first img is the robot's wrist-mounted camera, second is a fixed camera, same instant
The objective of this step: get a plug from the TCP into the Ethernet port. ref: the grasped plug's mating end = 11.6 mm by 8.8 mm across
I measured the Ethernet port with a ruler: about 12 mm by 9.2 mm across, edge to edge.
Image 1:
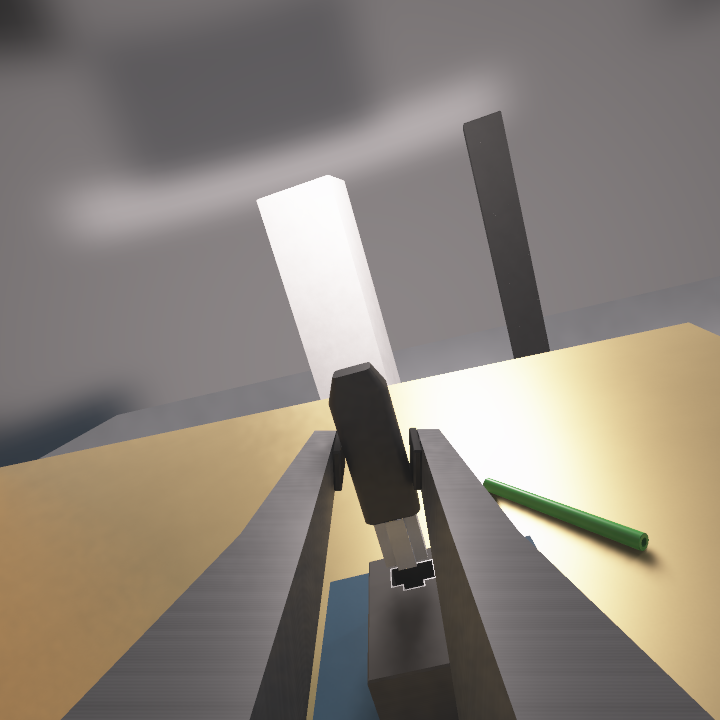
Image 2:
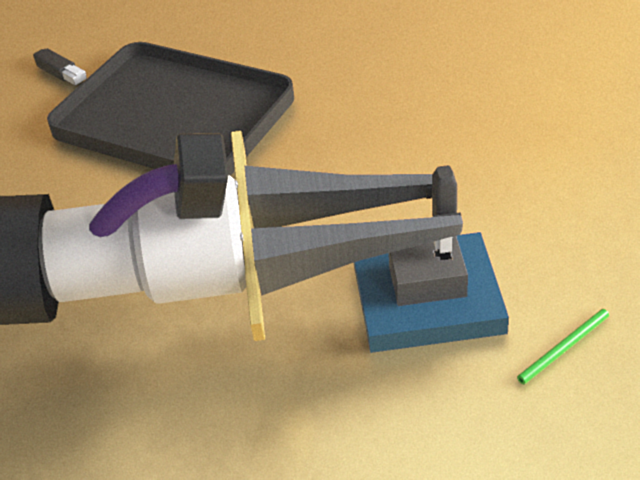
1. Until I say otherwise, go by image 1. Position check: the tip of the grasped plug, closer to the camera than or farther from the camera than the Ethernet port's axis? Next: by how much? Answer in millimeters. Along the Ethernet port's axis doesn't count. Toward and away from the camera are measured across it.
0.0 mm

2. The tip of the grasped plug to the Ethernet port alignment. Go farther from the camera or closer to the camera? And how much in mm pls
0.0 mm

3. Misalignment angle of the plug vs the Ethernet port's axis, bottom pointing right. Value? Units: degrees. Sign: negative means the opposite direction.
0

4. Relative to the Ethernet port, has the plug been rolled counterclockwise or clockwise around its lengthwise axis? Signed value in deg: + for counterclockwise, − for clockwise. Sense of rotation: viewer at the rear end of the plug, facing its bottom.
0

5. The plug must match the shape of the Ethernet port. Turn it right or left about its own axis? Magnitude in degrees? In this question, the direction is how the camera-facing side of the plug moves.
0 degrees
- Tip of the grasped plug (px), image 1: (406, 555)
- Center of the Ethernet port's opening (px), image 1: (412, 573)
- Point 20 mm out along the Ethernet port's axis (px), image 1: (393, 511)
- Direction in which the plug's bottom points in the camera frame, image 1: [0.27, 0.94, 0.21]
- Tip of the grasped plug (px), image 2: (444, 245)
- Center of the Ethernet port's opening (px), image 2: (444, 252)
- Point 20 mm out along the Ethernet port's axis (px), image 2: (444, 227)
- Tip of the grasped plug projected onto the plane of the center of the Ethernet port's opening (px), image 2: (444, 252)
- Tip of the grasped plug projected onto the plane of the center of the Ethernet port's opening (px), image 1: (412, 573)
